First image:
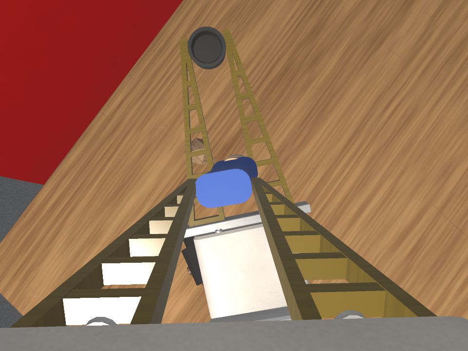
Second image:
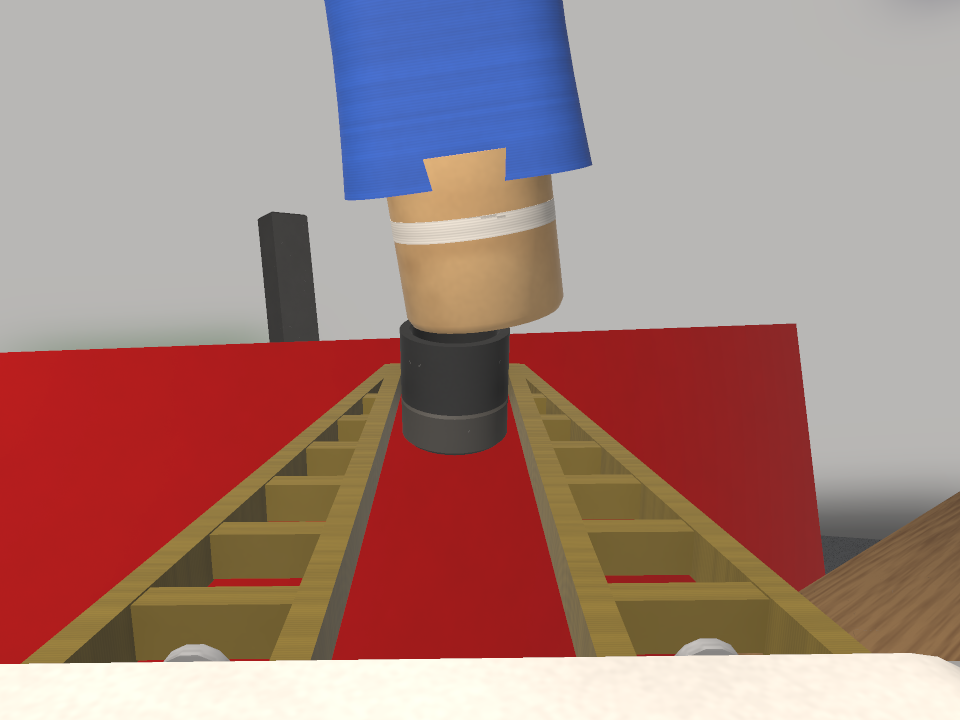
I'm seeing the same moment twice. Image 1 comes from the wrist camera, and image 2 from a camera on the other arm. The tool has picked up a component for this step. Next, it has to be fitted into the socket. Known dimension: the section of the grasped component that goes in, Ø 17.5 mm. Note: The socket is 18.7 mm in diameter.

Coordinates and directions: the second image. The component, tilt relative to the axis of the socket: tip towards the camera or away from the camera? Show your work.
If it were straight, the component would be seen about 73° from end-on
It's seen about 76° from end-on
Its back end leans 76 - 73 = 3° away from the camera, so its tip points towards the camera
Answer: towards
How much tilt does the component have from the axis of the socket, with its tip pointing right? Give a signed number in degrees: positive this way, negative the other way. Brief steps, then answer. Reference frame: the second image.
Tip at (485, 311)
20 mm back along its center line: (460, 124)
If it were straight, that would be at (489, 123)
The difference has a component of 28.6 px left
At about 9.75 px/mm, that's 28.6 / 9.75 = 2.9 mm
Its back end leans asin(2.9 / 20) = 8° that way, so its tip points right
Answer: +8
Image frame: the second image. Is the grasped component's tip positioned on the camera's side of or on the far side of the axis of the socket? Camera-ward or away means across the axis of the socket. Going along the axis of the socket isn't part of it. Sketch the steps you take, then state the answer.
Tip at (485, 311), socket at (454, 328)
Gap along the axis ≈ 27.1 mm
Pushed straight in, it lands at (482, 518)
Its miss has a component of 176.7 px towards the camera
Scale that way ≈ 2.39 px/mm
Offset = 176.7 / 2.39 = 73.9 mm
Answer: camera's side
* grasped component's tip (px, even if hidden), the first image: (237, 168)
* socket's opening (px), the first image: (206, 47)
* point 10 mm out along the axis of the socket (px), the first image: (206, 44)
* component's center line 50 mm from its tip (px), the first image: (224, 186)
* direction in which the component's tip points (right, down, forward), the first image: [0.13, -0.19, 0.97]
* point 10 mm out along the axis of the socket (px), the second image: (454, 283)
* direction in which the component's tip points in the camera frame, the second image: [0.13, 0.94, 0.31]
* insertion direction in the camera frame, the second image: [-0.01, 0.93, 0.37]
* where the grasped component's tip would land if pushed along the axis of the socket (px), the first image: (235, 160)
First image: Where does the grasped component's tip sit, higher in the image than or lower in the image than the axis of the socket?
lower
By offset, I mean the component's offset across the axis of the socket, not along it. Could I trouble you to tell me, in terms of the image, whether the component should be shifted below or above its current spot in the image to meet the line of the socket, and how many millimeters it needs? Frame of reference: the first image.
Above, 71.9 mm
